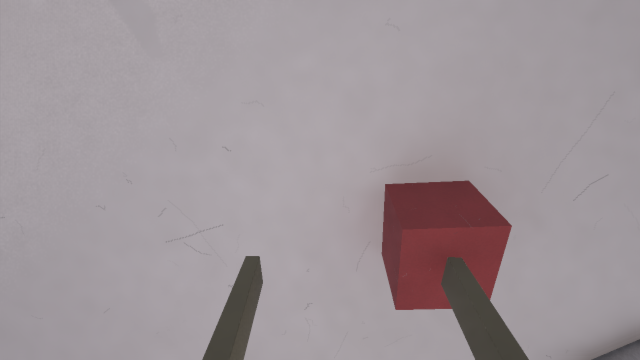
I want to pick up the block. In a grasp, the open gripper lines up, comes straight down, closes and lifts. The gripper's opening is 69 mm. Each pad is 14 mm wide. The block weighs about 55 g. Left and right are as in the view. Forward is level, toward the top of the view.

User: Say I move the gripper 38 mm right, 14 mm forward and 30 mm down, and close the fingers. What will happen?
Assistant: It's held firmly, and lifts cleanly.

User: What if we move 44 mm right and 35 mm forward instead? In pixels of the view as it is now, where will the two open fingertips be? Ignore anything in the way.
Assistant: (385, 191) and (602, 191)

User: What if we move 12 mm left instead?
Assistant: (230, 269) and (412, 270)
